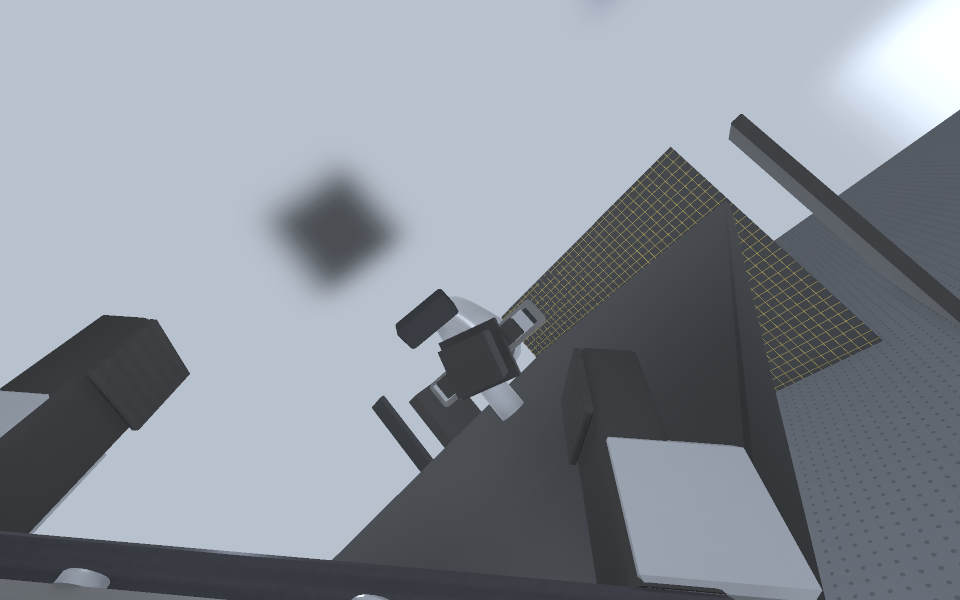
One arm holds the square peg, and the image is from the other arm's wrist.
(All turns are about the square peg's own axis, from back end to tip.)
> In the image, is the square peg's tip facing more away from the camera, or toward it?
Toward
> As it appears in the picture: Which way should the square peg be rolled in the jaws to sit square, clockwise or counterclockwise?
Counterclockwise
